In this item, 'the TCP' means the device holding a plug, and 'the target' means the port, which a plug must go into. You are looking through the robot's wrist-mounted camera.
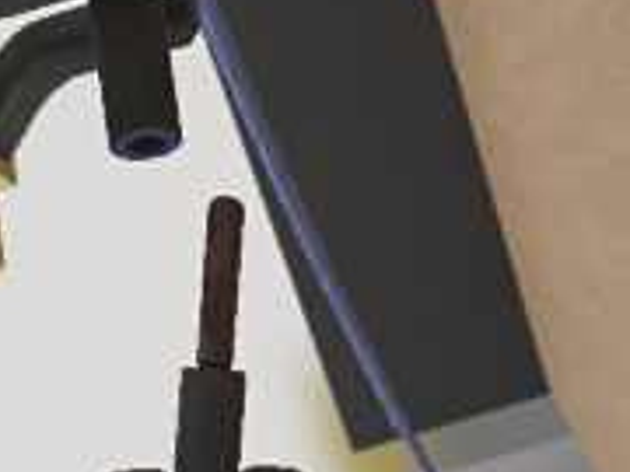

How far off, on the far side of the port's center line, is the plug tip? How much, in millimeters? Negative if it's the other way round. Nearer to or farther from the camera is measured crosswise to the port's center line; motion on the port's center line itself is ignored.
-7.2

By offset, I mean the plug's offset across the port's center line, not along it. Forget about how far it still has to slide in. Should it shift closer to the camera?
No

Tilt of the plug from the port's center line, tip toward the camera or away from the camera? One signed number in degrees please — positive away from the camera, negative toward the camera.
-5.4

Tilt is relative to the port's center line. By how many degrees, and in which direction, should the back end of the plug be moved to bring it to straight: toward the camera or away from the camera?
5.4°, toward the camera
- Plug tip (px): [227, 199]
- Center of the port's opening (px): [146, 144]
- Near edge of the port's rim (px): [144, 136]
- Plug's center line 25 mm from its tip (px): [209, 435]
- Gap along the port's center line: 10.3 mm
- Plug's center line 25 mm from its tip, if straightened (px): [261, 432]
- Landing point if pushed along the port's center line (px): [213, 105]
